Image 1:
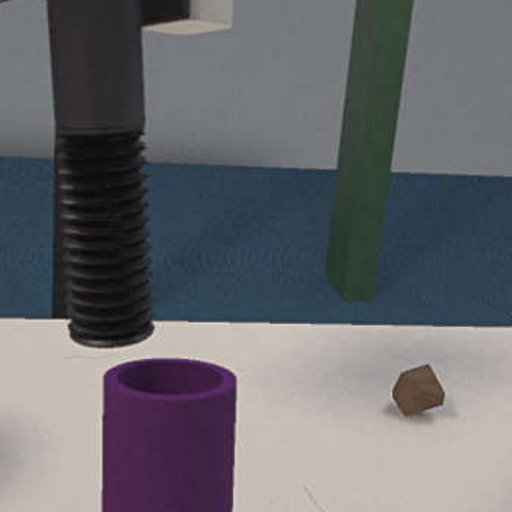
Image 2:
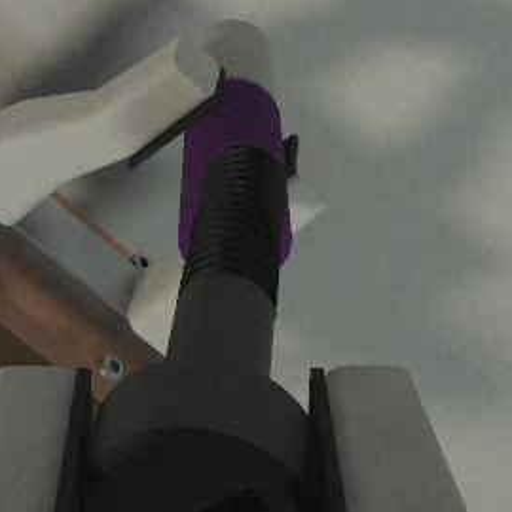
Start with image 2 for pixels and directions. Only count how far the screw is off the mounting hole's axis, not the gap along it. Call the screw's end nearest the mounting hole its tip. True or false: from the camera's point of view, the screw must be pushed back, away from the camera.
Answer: True

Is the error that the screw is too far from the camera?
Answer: No

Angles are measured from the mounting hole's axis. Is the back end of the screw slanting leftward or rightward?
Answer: It slants leftward.

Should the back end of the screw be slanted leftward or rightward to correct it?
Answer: It should be slanted rightward.

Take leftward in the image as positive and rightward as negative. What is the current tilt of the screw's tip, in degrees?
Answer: -5.9°

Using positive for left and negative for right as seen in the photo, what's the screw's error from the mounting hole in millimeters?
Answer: -2 mm

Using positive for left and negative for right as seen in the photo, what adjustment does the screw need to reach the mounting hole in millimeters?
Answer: +2 mm
